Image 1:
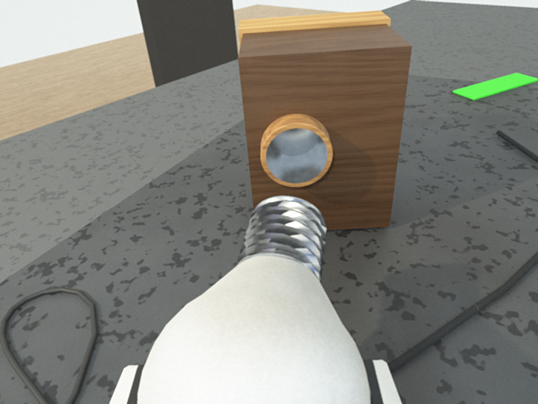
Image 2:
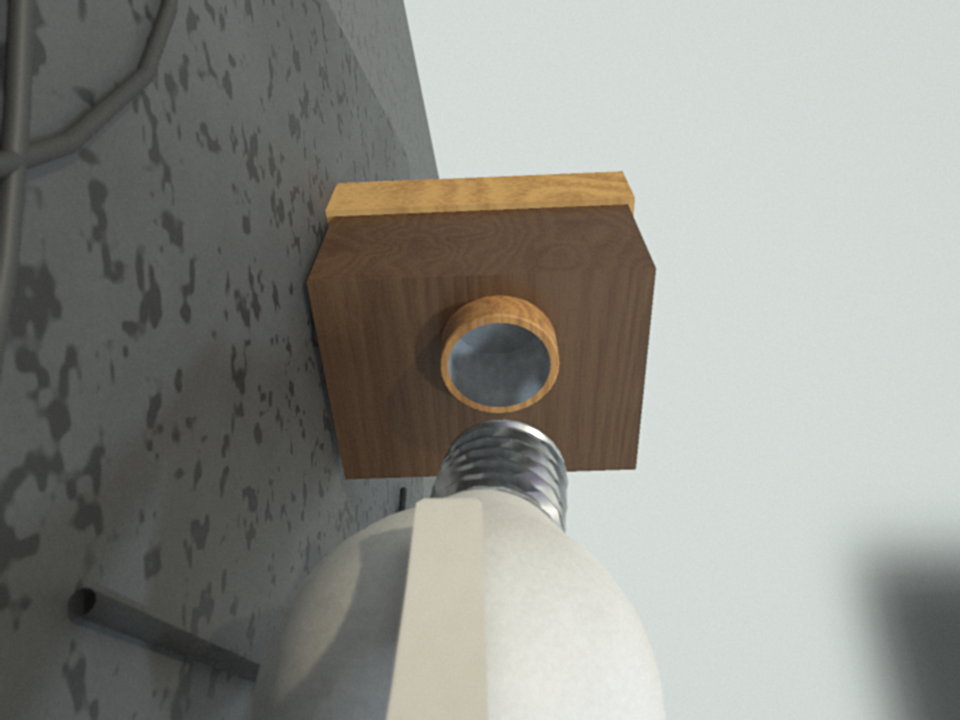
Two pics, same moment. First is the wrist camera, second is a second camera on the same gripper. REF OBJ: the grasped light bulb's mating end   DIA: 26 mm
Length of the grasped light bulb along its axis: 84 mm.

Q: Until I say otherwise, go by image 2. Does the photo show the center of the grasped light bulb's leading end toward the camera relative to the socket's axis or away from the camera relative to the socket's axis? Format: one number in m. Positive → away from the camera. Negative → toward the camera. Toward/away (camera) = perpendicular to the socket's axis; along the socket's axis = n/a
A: -0.0056
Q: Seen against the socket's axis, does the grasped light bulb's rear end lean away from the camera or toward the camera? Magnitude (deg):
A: Toward, 11°
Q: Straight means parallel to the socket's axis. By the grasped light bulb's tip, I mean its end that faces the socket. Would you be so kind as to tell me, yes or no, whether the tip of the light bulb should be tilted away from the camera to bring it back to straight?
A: No
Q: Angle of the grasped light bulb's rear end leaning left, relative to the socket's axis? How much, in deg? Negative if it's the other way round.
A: 7
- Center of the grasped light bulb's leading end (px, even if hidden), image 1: (288, 222)
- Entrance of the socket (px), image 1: (296, 157)
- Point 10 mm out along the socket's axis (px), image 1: (298, 168)
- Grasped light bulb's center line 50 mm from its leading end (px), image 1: (260, 364)
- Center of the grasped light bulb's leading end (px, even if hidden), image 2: (504, 472)
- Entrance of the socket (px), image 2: (499, 366)
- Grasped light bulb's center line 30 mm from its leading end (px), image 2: (485, 569)
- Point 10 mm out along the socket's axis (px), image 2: (500, 389)
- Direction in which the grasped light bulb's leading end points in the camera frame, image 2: [0.13, -0.40, 0.91]
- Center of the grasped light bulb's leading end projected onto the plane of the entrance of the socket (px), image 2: (499, 348)
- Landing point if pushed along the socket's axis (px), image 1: (283, 157)
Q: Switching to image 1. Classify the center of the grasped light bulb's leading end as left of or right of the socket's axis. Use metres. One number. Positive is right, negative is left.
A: -0.0056
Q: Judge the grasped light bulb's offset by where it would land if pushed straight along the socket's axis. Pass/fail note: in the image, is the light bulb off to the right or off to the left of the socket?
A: Off to the left
